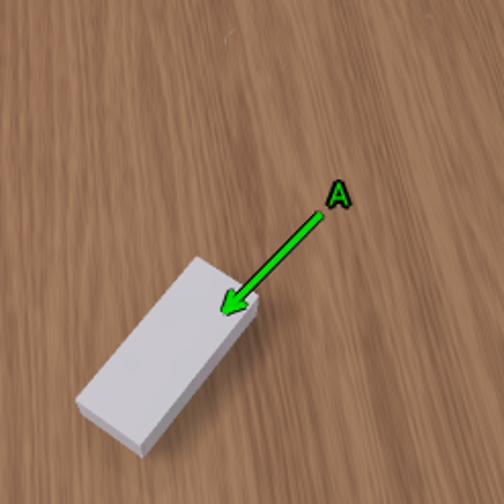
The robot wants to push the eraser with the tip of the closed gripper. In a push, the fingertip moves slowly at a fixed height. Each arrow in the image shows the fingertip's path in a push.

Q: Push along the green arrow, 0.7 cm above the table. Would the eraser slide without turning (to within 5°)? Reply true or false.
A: true
